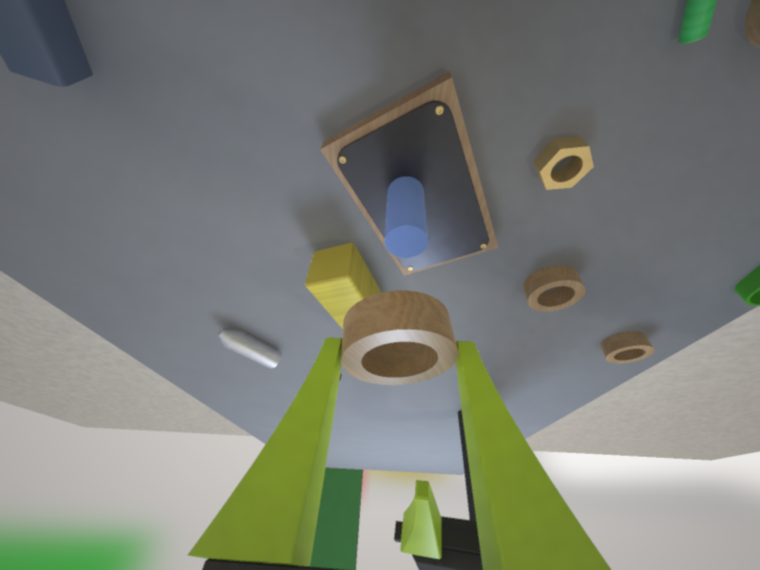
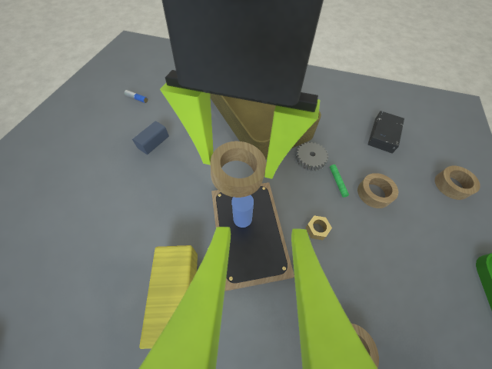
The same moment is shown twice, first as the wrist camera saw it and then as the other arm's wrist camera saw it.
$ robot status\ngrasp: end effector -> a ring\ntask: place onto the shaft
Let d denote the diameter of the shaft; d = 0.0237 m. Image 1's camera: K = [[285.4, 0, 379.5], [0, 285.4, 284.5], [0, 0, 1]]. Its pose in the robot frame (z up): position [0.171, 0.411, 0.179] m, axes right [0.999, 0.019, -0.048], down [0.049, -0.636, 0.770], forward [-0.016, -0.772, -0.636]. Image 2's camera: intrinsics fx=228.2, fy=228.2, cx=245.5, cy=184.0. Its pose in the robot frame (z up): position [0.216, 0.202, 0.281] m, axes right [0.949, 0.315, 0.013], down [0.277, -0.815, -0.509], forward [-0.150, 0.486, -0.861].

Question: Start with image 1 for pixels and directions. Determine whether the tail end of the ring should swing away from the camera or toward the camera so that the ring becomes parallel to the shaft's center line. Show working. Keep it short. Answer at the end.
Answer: Leading end at (396, 324)
10 mm back along its center line: (398, 344)
If it were straight, that would be at (395, 344)
The difference has a component of 0.4 px toward the camera
At about 1.16 px/mm, that's 0.4 / 1.16 = 0.3 mm
Its tail end leans asin(0.3 / 10) = 2° that way, so its leading end points away from the camera
Answer: away
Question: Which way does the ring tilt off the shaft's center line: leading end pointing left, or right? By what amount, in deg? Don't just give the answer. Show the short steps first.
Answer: Leading end at (396, 324)
10 mm back along its center line: (398, 344)
If it were straight, that would be at (395, 344)
The difference has a component of 2.2 px right
At about 2.43 px/mm, that's 2.2 / 2.43 = 0.9 mm
Its tail end leans asin(0.9 / 10) = 5° that way, so its leading end points left
Answer: 5° left
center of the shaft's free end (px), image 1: (406, 242)
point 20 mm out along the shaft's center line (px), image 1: (406, 269)
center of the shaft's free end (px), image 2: (242, 201)
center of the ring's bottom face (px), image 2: (237, 174)
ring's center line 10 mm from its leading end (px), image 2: (238, 168)
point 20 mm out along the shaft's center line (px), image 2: (242, 192)
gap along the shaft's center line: 52.0 mm
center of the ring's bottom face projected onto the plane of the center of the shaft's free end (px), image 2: (238, 201)
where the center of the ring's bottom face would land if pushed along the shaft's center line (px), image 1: (397, 243)
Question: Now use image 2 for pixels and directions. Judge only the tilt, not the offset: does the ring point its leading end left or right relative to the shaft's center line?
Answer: left
